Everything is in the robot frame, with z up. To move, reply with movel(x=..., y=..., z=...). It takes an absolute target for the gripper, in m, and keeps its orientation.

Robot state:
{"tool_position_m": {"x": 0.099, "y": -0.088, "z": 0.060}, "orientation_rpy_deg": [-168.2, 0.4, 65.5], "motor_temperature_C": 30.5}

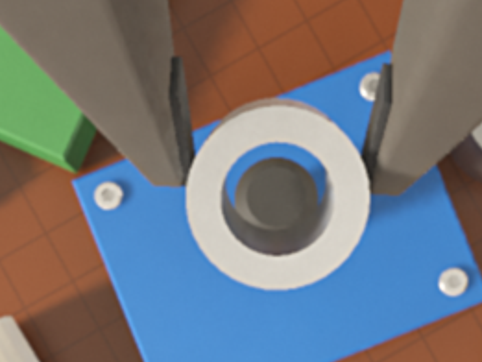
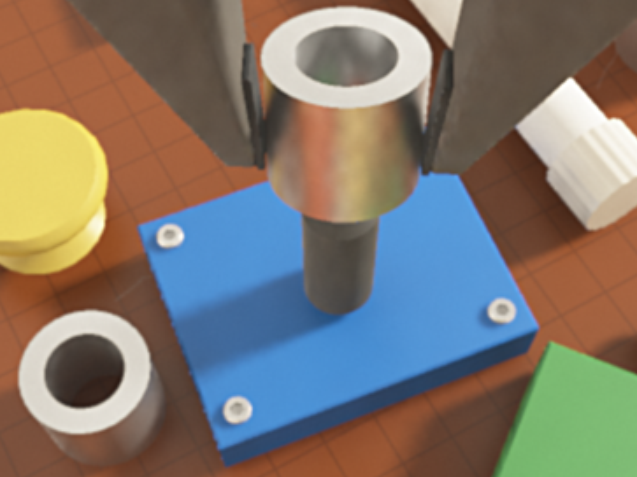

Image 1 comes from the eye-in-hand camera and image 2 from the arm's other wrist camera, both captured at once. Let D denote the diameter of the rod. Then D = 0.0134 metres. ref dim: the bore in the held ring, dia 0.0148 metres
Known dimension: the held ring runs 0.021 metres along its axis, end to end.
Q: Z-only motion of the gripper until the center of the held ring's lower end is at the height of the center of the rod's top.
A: movel(x=0.099, y=-0.088, z=0.050)

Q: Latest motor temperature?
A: 30.5 C

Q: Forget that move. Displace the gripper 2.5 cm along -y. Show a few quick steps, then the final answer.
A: Now at {"x": 0.099, "y": -0.088, "z": 0.060}
Move by {"x": 0.000, "y": -0.025, "z": 0.000}
x: 0.099 + 0.000 = 0.099
y: -0.088 - 0.025 = -0.113
z: 0.060 + 0.000 = 0.060
Answer: movel(x=0.099, y=-0.113, z=0.060)
